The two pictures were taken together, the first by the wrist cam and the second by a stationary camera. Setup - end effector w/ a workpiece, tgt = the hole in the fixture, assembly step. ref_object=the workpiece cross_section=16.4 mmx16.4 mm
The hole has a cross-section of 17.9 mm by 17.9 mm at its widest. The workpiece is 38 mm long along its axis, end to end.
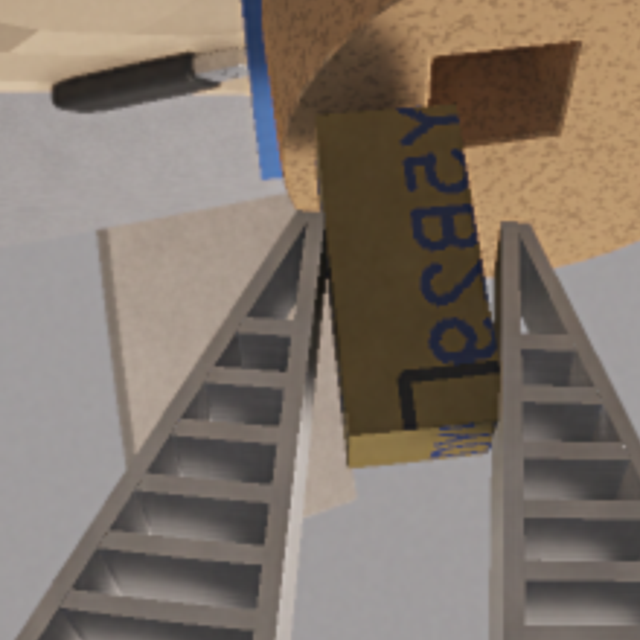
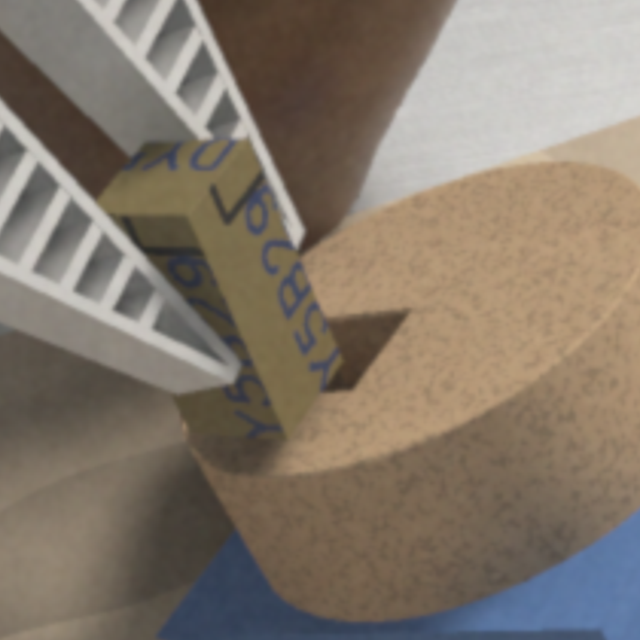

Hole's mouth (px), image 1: (499,98)
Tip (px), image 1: (383,142)
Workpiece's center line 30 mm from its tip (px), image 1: (414,380)
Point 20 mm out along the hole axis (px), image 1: (537,231)
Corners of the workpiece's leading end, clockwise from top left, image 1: (315,114), (456,103), (443,166), (316,177)
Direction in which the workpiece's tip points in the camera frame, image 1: [-0.13, -0.85, 0.51]
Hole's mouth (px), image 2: (330,353)
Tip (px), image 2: (266,397)
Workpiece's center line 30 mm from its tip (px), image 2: (187,223)
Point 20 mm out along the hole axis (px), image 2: (267,238)
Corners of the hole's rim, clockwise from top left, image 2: (311,321), (409,309), (351,388), (252,397)
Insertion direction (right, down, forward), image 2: [0.44, 0.77, 0.46]
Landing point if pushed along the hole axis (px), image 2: (280,422)
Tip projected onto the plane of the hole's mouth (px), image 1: (377,114)
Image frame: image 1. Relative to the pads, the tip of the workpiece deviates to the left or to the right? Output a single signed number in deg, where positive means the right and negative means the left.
-10
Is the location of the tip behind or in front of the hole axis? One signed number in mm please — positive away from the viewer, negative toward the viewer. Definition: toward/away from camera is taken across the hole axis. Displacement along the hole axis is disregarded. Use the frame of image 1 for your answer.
-3
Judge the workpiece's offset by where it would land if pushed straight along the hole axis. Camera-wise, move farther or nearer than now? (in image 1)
Farther
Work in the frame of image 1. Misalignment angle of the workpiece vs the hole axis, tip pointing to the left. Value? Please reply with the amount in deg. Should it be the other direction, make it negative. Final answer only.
-4
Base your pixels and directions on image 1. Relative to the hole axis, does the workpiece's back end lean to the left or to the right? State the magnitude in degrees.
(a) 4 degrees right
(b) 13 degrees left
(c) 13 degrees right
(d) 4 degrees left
d
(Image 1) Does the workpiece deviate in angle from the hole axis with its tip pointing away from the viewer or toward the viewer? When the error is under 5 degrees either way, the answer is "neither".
Toward
